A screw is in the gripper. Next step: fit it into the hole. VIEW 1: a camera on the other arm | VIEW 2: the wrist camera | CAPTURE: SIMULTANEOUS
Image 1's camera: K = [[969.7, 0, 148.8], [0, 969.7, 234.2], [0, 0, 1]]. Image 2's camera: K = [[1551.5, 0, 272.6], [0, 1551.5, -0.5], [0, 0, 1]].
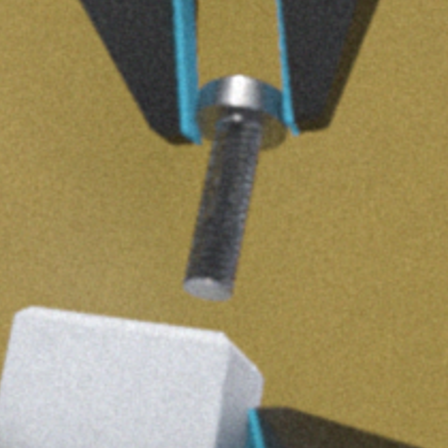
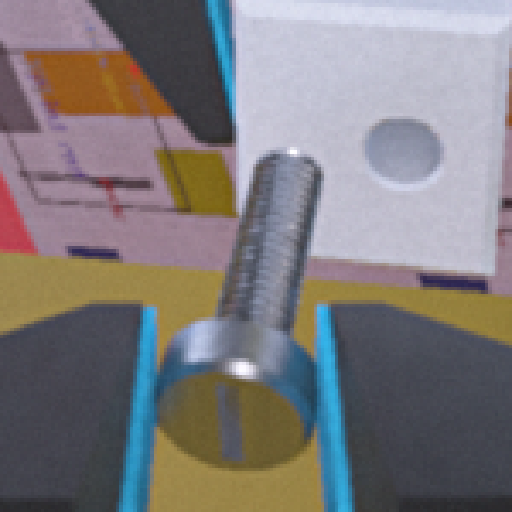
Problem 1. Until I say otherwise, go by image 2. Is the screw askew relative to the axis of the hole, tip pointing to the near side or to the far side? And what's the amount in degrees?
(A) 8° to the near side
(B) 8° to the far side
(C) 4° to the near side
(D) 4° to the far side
A
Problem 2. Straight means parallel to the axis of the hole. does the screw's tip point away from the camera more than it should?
no
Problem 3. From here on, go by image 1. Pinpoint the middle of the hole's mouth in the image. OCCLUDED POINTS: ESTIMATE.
(126, 335)
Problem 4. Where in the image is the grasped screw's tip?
(207, 291)
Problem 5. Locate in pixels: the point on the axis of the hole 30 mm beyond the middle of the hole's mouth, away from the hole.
(170, 92)
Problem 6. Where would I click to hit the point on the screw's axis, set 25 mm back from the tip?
(245, 100)
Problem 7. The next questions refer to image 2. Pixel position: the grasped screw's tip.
(288, 174)
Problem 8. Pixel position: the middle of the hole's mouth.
(403, 154)
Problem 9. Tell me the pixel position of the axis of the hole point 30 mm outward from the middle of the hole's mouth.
(360, 399)
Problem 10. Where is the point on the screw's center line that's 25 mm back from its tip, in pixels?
(231, 420)
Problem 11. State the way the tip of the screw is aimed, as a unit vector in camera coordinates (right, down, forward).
[0.17, -0.58, 0.80]
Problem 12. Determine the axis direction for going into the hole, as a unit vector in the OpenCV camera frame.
[0.17, -0.46, 0.87]
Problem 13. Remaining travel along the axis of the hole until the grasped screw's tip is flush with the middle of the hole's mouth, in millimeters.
6 mm
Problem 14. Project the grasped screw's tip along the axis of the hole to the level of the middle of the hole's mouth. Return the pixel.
(300, 134)
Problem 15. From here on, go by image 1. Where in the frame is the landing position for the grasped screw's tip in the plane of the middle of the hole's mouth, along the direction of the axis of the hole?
(198, 344)
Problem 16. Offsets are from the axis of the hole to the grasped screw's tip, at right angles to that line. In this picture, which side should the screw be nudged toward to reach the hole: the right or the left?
It should be nudged toward the left.
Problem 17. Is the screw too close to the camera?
Yes.
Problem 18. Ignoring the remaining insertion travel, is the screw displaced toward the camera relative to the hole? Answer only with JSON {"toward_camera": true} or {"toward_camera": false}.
{"toward_camera": true}
